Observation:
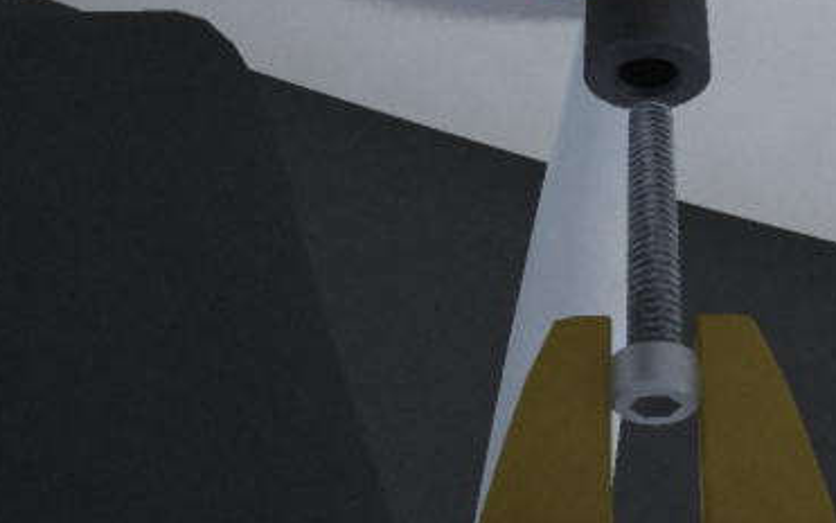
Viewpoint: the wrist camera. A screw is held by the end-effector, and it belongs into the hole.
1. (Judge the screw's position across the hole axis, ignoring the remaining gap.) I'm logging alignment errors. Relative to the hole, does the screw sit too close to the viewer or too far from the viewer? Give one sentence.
It sits too far from the viewer.

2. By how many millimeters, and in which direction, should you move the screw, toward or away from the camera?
5.0 mm toward the camera

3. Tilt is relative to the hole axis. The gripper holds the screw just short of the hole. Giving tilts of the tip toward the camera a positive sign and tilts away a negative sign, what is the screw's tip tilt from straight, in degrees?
-14.3°
